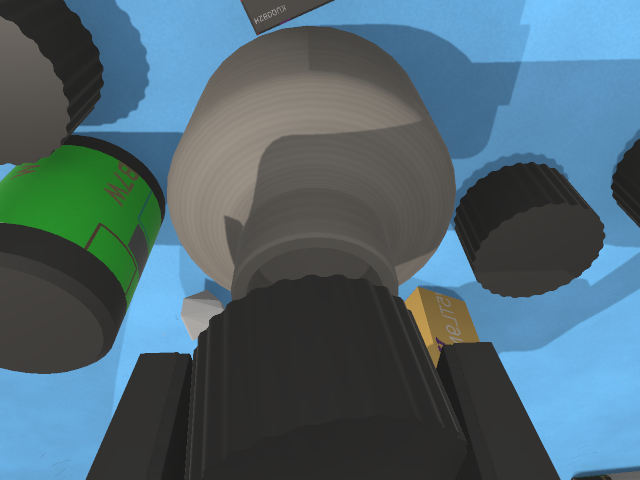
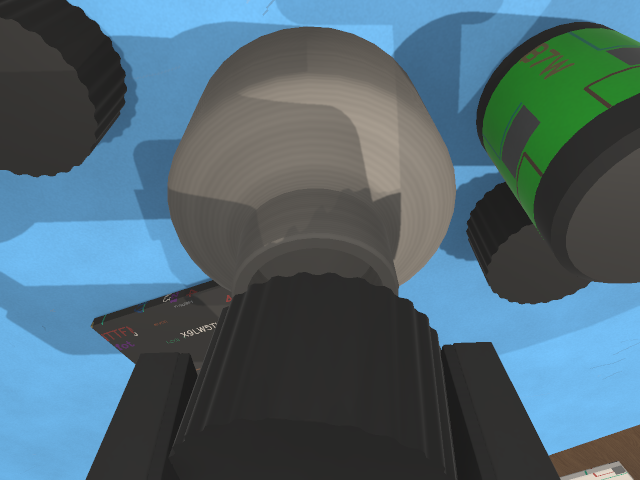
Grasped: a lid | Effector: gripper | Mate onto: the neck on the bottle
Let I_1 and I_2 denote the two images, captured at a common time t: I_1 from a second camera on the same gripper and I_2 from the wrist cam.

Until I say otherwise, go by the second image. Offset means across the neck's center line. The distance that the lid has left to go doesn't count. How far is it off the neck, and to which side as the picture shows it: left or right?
1 mm to the right

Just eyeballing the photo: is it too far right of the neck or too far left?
It's too far right.

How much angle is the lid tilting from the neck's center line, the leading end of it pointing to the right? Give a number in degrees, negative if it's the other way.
8

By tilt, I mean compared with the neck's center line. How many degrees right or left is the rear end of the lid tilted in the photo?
8° left.

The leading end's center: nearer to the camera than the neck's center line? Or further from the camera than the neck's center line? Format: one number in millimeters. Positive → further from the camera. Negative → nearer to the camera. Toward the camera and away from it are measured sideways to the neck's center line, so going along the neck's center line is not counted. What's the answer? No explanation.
0
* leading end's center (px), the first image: (308,354)
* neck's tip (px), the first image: (315,299)
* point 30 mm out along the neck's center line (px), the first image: (320,462)
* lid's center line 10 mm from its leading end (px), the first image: (317,408)
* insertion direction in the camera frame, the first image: [-0.03, -0.64, 0.76]
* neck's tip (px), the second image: (315,299)
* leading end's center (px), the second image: (325,351)
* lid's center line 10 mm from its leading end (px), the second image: (319,407)
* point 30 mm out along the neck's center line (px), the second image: (320,462)
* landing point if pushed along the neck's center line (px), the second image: (323,298)
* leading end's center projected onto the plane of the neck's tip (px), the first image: (307,300)

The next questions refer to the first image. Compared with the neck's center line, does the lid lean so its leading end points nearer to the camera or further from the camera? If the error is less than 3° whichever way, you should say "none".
none

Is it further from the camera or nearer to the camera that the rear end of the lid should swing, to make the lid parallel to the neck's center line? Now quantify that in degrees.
0°
